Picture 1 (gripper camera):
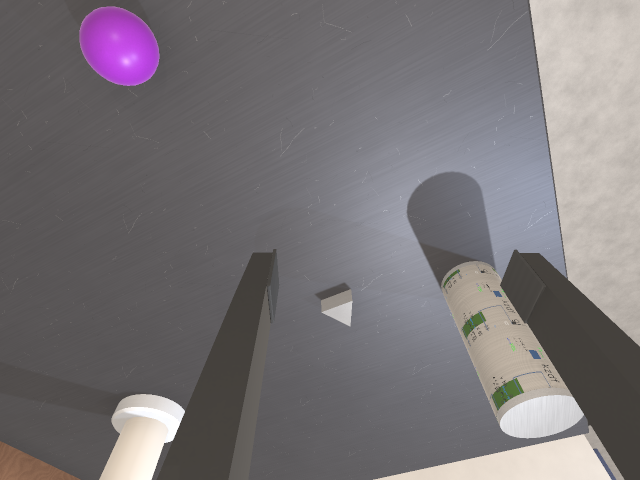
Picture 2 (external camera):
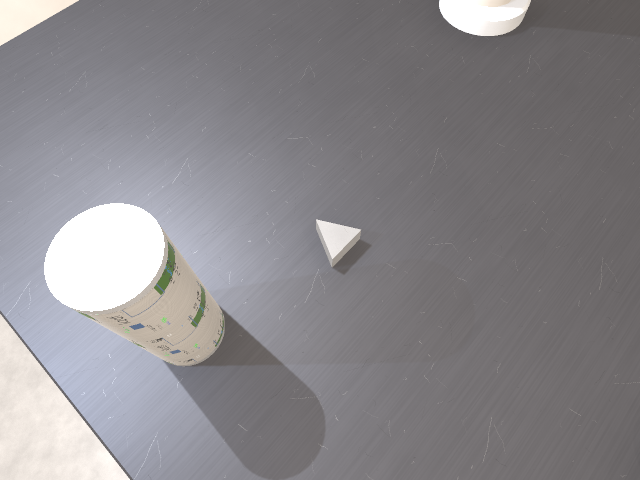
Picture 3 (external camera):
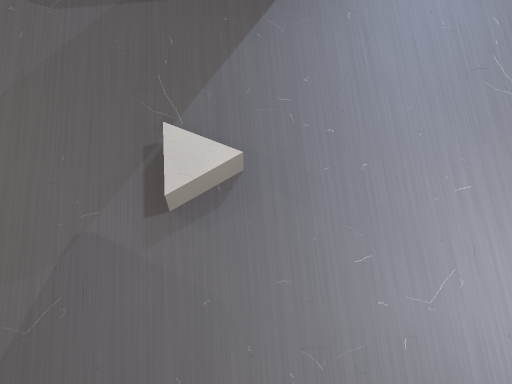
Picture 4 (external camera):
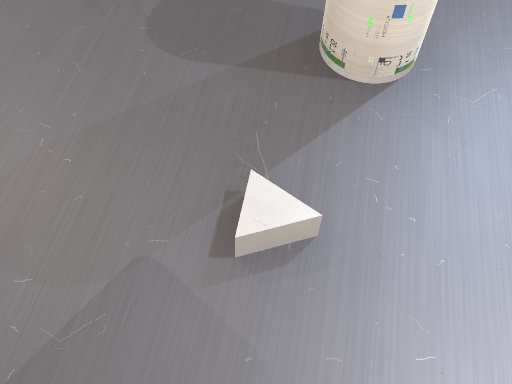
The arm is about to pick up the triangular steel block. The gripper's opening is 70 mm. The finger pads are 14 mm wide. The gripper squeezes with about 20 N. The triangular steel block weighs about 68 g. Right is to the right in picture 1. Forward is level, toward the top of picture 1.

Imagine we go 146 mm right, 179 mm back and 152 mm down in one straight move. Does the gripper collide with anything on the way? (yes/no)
yes
